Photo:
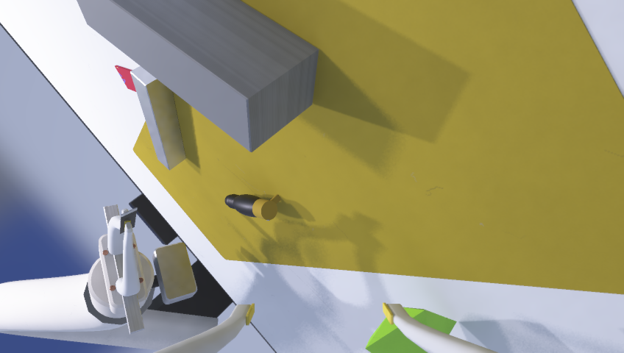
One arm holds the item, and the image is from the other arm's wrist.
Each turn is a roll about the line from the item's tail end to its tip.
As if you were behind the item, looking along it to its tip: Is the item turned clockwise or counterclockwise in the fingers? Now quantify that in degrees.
16.2° clockwise

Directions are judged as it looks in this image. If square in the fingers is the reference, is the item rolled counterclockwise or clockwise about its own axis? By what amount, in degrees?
16.2° counterclockwise
